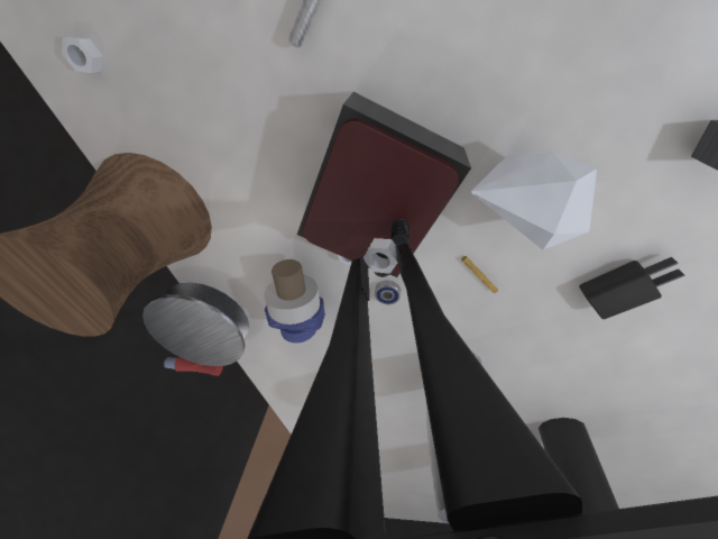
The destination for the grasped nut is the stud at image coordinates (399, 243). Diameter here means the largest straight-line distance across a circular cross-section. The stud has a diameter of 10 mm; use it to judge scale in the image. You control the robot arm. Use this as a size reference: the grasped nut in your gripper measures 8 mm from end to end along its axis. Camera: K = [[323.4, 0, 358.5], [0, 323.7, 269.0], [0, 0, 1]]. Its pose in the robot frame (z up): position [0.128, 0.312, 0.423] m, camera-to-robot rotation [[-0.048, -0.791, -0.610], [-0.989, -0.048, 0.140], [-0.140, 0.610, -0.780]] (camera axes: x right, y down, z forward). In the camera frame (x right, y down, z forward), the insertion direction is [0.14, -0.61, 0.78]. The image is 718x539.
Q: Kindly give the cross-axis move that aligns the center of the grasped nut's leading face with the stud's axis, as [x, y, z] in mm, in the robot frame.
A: [3.0, -7.7, 0.0]

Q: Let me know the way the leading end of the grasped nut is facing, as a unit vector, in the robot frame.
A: [0.05, -0.17, -0.98]

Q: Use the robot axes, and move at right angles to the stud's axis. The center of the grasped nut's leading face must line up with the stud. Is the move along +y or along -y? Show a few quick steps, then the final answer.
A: Move right ≈ 7.5 mm, along [-0.08, -1.00, 0.00]
Move to the far side ≈ -3.6 mm, along [-1.00, 0.08, 0.00]
y: 7.5 × -1.0 + -3.6 × 0.08 = -7.8 mm
=> -y

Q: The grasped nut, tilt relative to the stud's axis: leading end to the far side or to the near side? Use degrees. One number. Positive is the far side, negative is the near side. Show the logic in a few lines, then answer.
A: If it were straight, the grasped nut would be seen about 35° from end-on
It's seen about 40° from end-on
Its back end leans 40 - 35 = 5° to the far side, so its leading end points to the near side
=> -5

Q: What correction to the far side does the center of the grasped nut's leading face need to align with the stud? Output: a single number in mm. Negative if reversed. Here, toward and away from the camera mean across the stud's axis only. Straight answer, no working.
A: -3.6

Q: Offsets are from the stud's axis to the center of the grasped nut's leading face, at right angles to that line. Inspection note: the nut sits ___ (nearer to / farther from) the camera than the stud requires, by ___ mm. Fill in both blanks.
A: Farther from, 3.6 mm

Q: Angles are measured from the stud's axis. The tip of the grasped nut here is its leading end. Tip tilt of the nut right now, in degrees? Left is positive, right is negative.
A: -10°

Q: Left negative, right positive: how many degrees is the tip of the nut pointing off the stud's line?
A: 10°

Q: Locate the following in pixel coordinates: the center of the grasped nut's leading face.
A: (384, 251)

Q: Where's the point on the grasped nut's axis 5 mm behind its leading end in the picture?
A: (381, 256)

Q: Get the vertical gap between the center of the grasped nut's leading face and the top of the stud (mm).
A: 3.4 mm

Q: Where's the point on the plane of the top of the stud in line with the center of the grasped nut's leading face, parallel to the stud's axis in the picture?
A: (384, 247)
